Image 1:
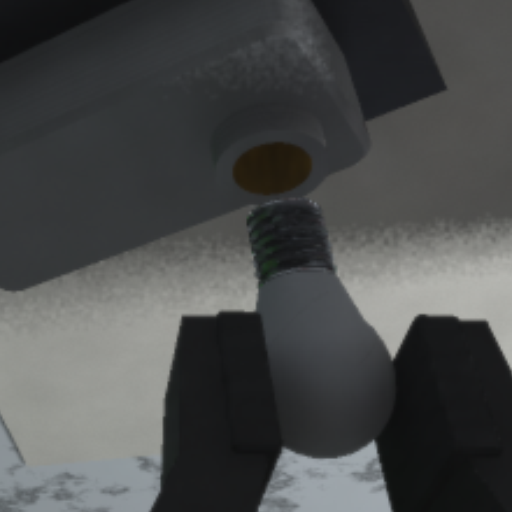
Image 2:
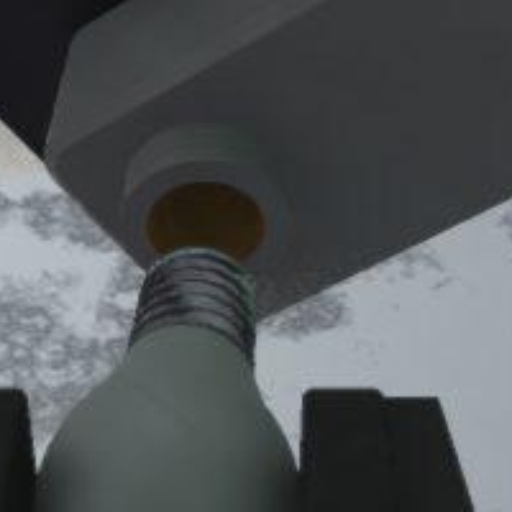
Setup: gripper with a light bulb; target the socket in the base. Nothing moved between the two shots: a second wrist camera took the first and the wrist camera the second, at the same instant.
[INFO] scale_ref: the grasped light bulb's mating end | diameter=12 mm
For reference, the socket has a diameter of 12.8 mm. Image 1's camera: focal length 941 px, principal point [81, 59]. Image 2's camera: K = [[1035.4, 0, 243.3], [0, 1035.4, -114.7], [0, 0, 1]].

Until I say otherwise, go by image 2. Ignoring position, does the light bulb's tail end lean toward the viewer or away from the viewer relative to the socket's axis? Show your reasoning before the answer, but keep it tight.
If it were straight, the light bulb would be seen about 48° from end-on
It's seen about 38° from end-on
Its tail end leans 48 - 38 = 10° toward the viewer, so its leading end points away from the viewer
Answer: toward
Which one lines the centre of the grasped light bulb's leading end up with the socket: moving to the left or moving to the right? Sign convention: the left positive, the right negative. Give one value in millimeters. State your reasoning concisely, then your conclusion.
Leading end at [199, 294], socket at [205, 227]
Gap along the axis ≈ 9.1 mm
Pushed straight in, it lands at [202, 227]
Its miss has a component of 3.2 px to the left
Scale that way ≈ 9.33 px/mm
Offset = 3.2 / 9.33 = 0.3 mm
Answer: -0.3
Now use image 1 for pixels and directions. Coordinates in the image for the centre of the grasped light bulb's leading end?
[283, 214]
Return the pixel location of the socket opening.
[272, 169]
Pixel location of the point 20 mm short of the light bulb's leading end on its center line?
[310, 342]
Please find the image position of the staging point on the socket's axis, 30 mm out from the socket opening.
[306, 335]
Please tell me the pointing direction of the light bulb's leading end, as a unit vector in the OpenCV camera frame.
[-0.06, -0.80, 0.60]
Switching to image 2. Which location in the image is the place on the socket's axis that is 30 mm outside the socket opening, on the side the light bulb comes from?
[195, 500]
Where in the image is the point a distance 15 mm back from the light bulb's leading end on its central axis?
[182, 408]
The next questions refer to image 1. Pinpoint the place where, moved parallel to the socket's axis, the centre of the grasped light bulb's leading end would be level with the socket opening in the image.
[274, 169]
